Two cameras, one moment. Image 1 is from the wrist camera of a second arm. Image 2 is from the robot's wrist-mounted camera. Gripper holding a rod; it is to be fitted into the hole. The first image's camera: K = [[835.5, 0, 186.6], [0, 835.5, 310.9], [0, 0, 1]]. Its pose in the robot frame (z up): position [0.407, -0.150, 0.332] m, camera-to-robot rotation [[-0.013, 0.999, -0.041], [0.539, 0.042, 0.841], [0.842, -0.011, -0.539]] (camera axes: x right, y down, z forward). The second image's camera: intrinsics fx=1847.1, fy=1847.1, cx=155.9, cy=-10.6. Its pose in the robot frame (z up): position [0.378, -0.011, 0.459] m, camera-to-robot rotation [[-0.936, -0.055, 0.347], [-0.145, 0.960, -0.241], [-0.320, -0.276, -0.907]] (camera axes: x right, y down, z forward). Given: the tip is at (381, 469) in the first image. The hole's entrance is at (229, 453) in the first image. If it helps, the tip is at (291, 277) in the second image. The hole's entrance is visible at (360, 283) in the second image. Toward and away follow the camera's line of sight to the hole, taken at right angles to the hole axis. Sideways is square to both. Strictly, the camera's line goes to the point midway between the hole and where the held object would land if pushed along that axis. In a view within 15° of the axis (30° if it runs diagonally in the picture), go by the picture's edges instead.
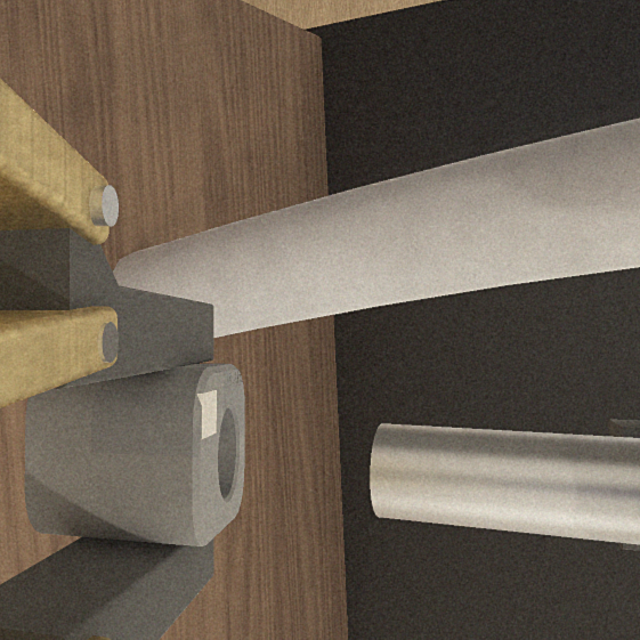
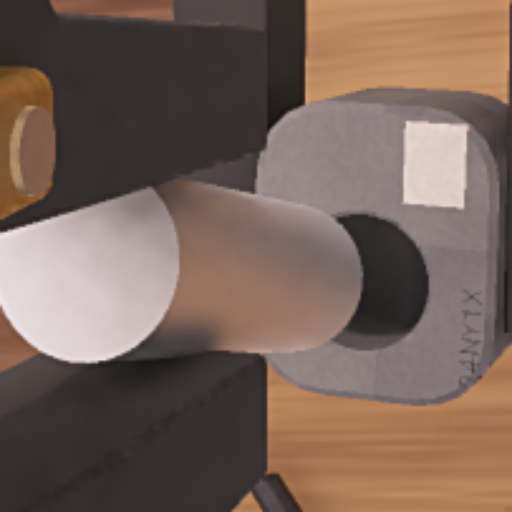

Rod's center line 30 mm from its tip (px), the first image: (607, 488)
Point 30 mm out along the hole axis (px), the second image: (279, 335)
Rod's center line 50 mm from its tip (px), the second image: (96, 261)
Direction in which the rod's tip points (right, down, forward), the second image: [0.34, 0.17, 0.93]
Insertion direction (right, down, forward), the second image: [0.35, -0.01, 0.94]
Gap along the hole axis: 24.2 mm
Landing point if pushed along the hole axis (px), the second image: (355, 241)
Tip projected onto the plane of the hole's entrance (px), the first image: (223, 461)

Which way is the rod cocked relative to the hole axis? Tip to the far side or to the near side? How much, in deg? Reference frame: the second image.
Far side, 6°

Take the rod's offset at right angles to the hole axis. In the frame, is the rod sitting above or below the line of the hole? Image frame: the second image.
Above

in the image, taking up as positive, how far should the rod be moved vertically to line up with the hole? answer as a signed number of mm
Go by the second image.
-4.0 mm

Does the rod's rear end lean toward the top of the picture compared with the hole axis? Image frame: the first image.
No

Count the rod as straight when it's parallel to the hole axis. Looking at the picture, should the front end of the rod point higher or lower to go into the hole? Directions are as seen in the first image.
lower
